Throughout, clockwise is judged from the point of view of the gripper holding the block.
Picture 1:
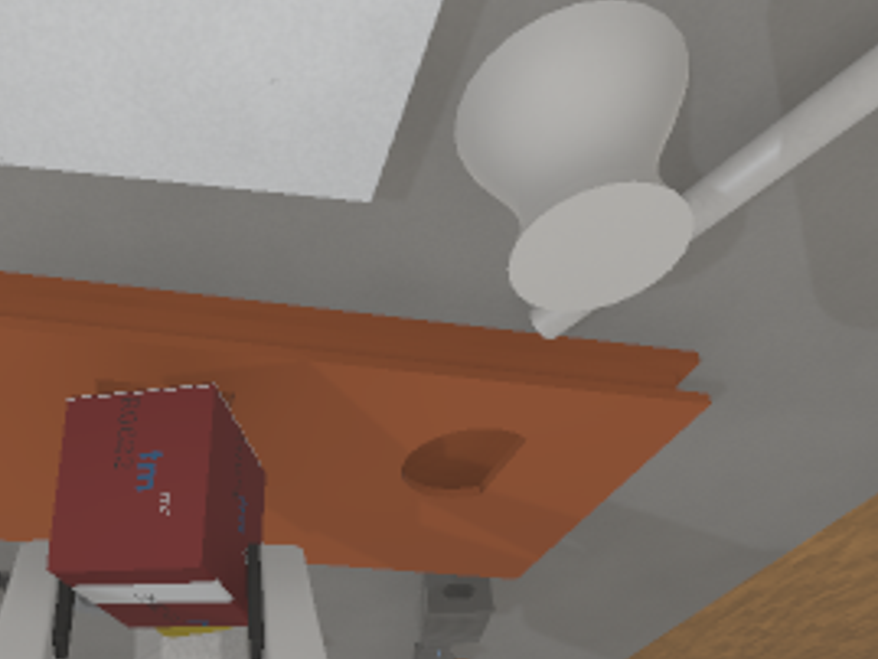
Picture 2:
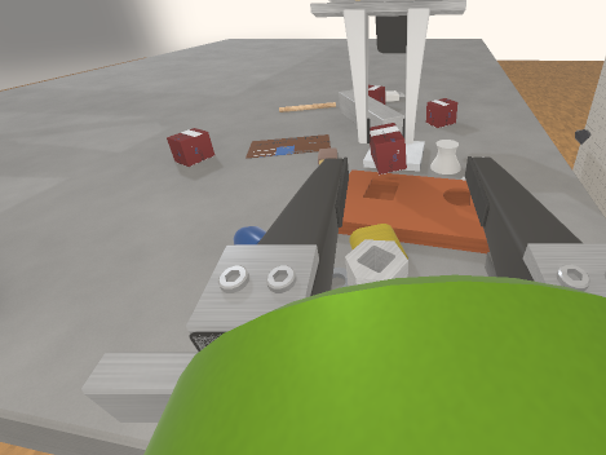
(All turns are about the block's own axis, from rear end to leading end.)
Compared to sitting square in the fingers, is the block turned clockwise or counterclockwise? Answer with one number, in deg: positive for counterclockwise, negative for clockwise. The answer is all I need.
+19
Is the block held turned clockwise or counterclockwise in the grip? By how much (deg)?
19° counterclockwise
